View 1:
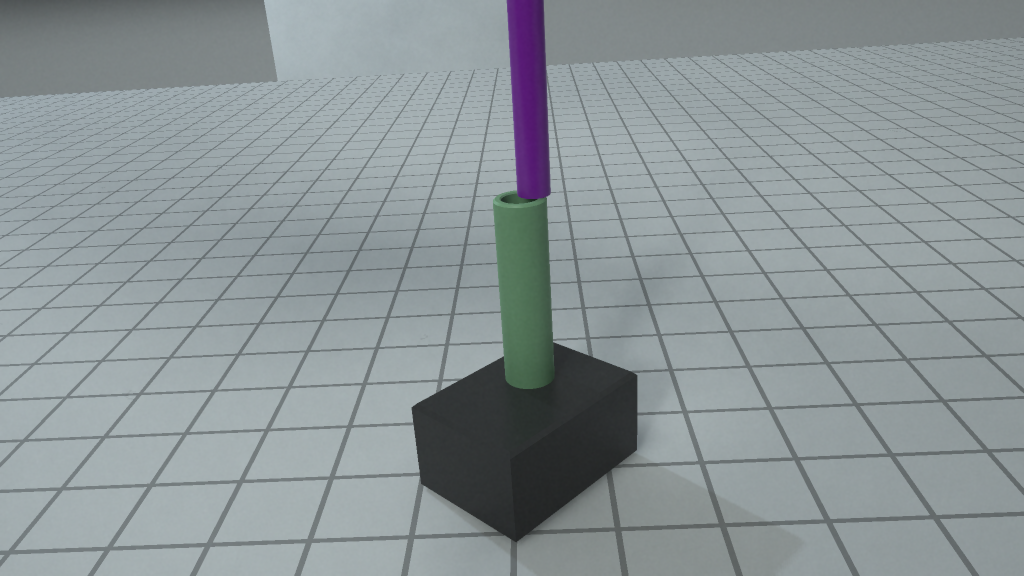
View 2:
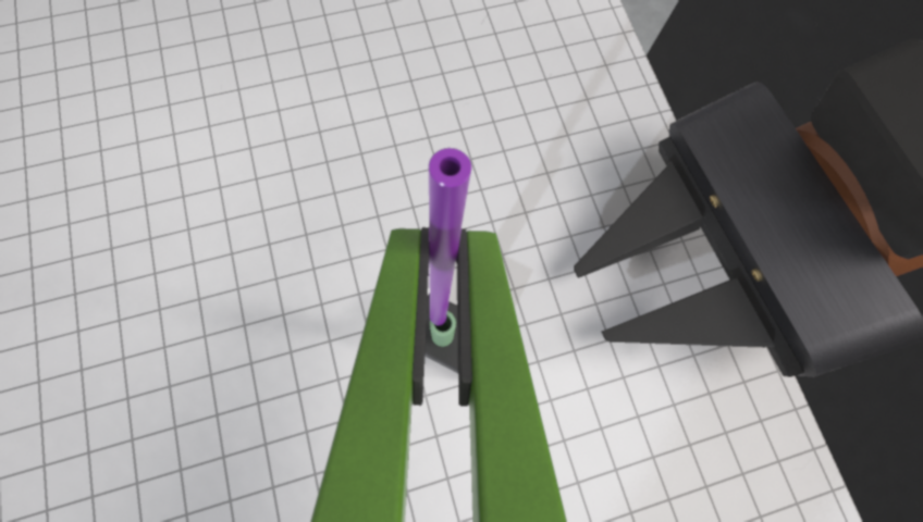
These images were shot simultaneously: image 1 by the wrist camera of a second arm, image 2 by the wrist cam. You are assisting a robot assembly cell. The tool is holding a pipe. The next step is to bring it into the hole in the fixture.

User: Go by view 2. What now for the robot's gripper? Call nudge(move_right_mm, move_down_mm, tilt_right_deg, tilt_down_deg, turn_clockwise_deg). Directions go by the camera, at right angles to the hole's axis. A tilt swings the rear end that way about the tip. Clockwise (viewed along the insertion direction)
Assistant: nudge(1.9, 2.3, -1, 1, 0)

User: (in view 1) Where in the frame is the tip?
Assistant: (534, 193)

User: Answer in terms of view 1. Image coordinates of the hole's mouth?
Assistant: (519, 197)

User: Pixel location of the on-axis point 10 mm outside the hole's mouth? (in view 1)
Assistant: (516, 144)

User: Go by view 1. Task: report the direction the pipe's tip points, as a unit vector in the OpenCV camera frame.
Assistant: [0.06, 0.90, 0.42]

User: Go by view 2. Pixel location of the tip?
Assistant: (438, 316)

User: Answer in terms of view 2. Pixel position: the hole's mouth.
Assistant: (442, 322)

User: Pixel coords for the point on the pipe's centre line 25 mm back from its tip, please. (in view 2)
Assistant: (439, 304)

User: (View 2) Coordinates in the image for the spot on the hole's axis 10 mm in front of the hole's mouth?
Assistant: (442, 318)

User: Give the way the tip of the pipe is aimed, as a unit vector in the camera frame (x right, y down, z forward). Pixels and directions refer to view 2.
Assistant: [-0.06, 0.28, 0.96]

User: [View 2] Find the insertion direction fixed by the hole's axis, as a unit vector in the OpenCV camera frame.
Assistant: [-0.04, 0.27, 0.96]

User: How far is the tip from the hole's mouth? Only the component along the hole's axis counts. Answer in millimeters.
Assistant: 0.2 mm

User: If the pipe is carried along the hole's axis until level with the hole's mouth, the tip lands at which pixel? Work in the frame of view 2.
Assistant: (438, 317)

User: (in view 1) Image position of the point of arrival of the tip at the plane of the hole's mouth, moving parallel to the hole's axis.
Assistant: (534, 194)

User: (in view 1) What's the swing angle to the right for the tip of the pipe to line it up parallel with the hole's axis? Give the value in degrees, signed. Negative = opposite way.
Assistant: 0

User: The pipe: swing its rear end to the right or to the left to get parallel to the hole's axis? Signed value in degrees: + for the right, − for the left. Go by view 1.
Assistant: 0
